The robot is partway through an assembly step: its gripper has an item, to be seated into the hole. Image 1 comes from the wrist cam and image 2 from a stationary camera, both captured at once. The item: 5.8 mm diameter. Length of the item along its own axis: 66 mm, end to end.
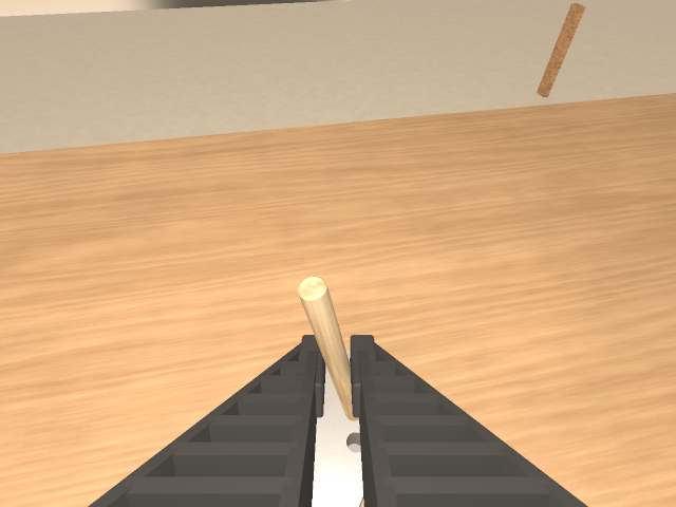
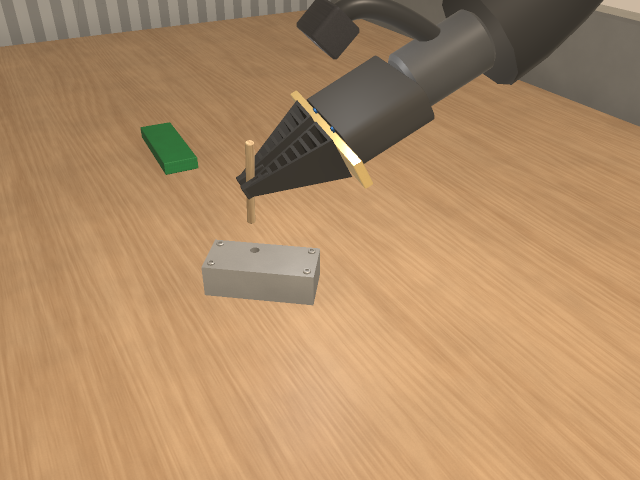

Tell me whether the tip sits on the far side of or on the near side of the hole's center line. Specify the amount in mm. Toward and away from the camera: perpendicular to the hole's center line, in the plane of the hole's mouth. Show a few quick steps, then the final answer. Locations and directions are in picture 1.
Picture 1: tip at (354, 412), hole at (355, 442)
Picture 2: tip at (251, 221), hole at (254, 250)
Let g be the gap along the axis, d the offset away from picture 1's camera, and s the offset to the right in picture 1
s ≈ -1.5 mm
In picture 1 it looks 8.4 mm out along the axis: 0.28 g + 0.96 d + 0.02 s = 8.4
In picture 2 it looks 20.4 mm out along the axis: 0.82 g - 0.04 d + 0.57 s = 20.4
Solving: g = 26.0 mm, d = 1.2 mm
=> 1.2 mm to the far side
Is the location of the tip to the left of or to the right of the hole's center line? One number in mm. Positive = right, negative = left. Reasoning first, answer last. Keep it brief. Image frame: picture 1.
Tip at (354, 412), hole at (355, 442)
Gap along the axis ≈ 25.9 mm
Pushed straight in, it lands at (352, 437)
Its miss has a component of 4.1 px left
Scale that way ≈ 2.7 px/mm
Offset = 4.1 / 2.7 = 1.5 mm
=> -1.5
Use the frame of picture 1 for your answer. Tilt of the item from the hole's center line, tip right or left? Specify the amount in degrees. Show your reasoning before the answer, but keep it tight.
Tip at (354, 412)
50 mm back along its center line: (326, 330)
If it were straight, that would be at (361, 329)
The difference has a component of 34.8 px left
At about 4.5 px/mm, that's 34.8 / 4.5 = 7.7 mm
Its rear end leans asin(7.7 / 50) = 9° that way, so its tip points right
=> 9° right
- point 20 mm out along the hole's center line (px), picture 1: (357, 423)
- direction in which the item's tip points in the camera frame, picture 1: [0.16, 0.68, 0.72]
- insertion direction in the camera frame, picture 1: [0.00, 0.69, 0.73]
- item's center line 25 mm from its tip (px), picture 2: (250, 193)
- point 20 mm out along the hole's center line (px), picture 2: (253, 227)
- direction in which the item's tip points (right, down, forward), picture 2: [-0.06, 0.74, 0.67]
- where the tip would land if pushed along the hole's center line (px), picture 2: (253, 251)
